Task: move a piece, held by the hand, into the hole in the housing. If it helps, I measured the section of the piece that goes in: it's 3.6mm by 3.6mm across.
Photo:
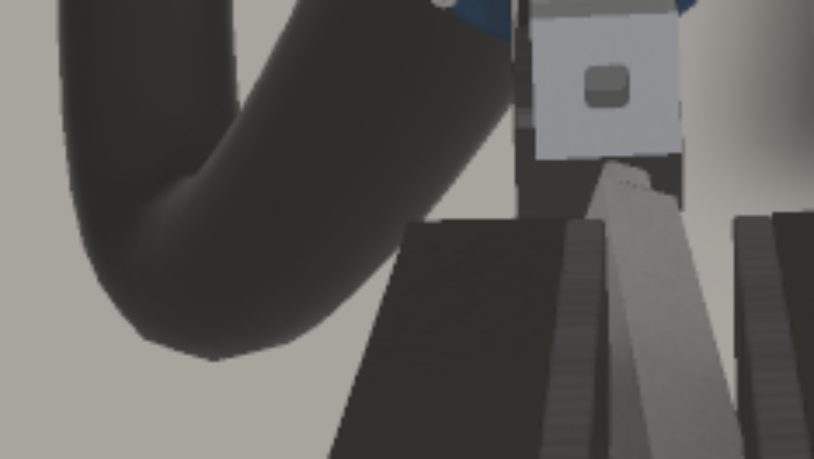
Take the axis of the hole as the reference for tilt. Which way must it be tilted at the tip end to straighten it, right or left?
right
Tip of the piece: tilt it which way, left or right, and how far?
2° to the right
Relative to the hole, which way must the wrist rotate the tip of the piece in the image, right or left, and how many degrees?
Right, 2 degrees
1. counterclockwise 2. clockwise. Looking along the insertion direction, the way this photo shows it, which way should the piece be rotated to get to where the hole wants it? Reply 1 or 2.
1
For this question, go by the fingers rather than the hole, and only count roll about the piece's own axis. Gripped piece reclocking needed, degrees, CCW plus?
+21°
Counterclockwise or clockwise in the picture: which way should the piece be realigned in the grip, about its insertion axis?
counterclockwise
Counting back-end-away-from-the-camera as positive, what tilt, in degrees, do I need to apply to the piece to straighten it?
-5 degrees
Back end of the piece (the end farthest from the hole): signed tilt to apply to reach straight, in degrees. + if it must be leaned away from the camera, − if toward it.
-5°
